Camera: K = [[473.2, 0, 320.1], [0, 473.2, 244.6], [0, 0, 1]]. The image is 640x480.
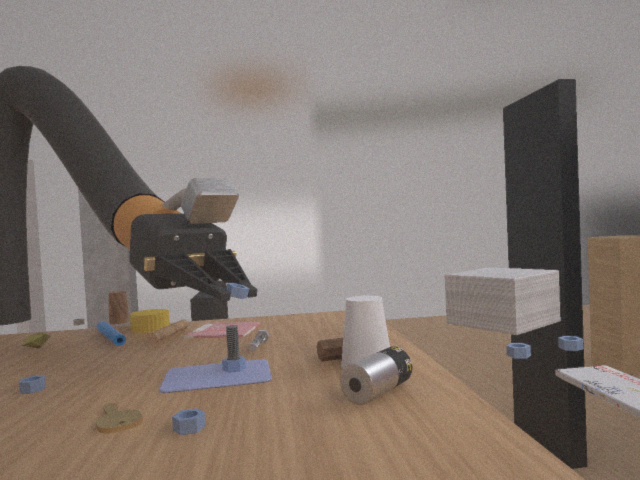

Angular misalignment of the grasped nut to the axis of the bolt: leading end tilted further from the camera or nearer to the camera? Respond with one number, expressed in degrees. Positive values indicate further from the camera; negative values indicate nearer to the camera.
4

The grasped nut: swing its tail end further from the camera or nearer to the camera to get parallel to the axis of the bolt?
further

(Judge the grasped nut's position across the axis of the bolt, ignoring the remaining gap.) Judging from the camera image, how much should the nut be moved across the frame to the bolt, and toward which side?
4.6 mm toward the left

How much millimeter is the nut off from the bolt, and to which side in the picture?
4.6 mm to the right

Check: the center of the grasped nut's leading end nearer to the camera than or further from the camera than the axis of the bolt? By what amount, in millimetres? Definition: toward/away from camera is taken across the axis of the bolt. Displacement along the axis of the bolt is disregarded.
Unclear from this view: probably between 1.0 mm further and 19.0 mm further. I'd look again from closer, or from another side.

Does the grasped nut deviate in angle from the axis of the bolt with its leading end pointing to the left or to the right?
left

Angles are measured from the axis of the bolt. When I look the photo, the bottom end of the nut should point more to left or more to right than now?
right
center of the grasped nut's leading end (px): (235, 295)
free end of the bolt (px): (231, 326)
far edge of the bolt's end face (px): (231, 324)
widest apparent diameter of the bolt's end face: 12 px
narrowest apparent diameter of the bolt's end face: 2 px
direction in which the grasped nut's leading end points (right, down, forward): [-0.28, 0.96, 0.04]
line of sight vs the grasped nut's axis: 79 deg
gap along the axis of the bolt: 23.1 mm
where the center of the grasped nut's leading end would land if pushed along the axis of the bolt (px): (237, 323)
